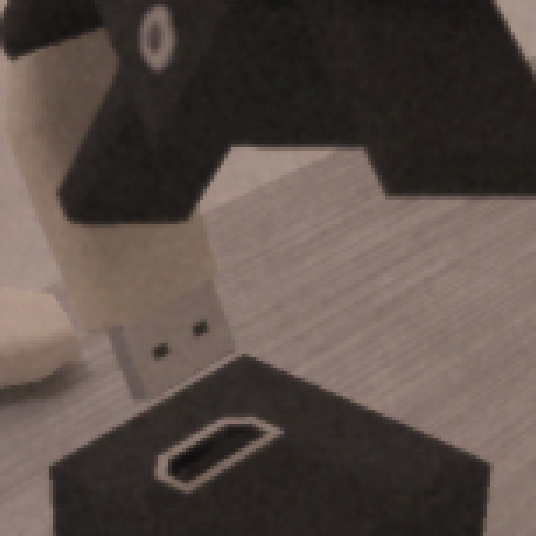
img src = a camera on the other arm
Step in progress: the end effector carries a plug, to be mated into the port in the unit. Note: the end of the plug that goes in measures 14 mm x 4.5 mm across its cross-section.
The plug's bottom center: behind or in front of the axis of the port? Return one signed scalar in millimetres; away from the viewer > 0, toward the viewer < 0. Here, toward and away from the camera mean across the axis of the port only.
-0.9
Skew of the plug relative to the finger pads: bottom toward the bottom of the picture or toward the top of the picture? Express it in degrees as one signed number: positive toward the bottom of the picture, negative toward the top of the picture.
49
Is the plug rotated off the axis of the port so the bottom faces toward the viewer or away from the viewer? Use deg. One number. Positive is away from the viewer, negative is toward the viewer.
-16
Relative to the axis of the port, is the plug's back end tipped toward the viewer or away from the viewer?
Away
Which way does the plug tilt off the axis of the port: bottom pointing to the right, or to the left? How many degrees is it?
Right, 19°
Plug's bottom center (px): x=181, y=376
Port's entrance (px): x=213, y=450
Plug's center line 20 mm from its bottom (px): x=117, y=206
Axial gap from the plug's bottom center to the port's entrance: 10.4 mm
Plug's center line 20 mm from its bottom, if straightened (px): x=179, y=211
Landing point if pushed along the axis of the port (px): x=182, y=454
